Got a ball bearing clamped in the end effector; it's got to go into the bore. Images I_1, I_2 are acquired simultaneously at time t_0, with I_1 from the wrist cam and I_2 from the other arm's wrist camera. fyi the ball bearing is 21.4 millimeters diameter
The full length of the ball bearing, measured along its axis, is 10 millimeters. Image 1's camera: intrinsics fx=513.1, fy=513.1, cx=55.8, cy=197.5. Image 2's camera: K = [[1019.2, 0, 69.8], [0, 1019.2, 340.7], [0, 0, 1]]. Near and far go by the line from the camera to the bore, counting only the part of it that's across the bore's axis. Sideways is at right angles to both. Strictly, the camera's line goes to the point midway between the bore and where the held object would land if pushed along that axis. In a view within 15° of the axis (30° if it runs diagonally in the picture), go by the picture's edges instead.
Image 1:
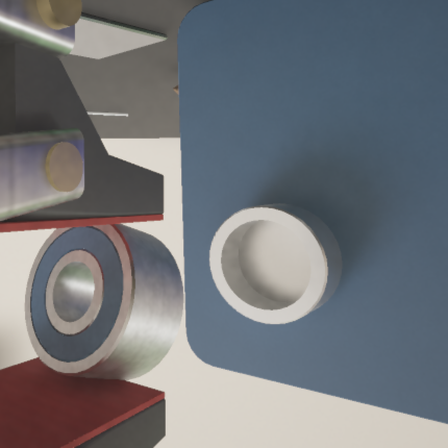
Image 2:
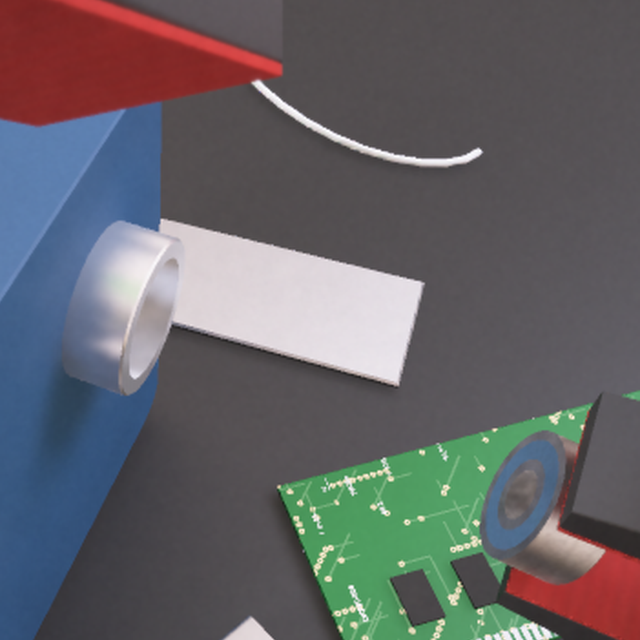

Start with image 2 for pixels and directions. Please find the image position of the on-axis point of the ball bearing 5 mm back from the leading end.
(549, 507)
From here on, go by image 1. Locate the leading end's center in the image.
(122, 302)
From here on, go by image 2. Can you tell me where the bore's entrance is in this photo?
(154, 318)
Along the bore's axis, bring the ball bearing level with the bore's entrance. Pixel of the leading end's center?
(140, 360)
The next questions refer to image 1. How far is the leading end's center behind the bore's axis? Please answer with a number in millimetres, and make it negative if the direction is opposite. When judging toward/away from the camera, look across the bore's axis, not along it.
-7
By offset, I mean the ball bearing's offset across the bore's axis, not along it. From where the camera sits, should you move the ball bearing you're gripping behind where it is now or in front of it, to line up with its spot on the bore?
Behind
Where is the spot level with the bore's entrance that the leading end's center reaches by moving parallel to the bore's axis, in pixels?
(290, 250)
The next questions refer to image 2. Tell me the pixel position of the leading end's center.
(520, 494)
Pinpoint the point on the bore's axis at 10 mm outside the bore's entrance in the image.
(209, 336)
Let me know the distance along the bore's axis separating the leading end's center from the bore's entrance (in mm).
64 mm
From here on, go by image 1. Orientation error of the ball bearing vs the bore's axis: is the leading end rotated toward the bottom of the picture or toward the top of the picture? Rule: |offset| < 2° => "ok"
down
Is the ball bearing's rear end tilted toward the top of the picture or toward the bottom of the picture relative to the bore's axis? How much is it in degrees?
up, 20°
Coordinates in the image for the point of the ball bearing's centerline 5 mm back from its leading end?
(98, 296)
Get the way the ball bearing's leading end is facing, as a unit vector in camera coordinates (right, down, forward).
[0.75, 0.27, 0.60]
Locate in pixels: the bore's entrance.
(263, 264)
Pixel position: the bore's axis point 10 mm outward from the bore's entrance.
(244, 271)
